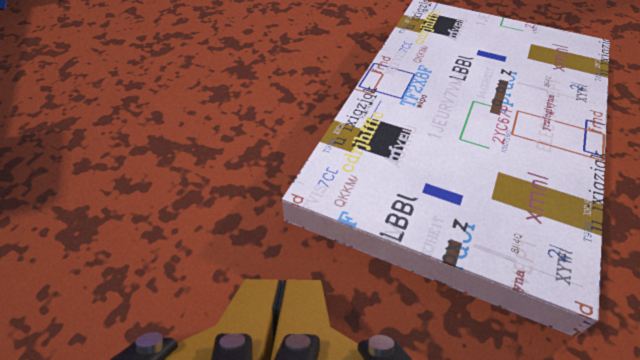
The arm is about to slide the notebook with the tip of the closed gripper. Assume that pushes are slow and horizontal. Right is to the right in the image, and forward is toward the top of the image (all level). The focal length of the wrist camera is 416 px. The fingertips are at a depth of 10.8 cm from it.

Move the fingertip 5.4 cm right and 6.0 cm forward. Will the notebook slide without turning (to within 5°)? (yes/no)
yes
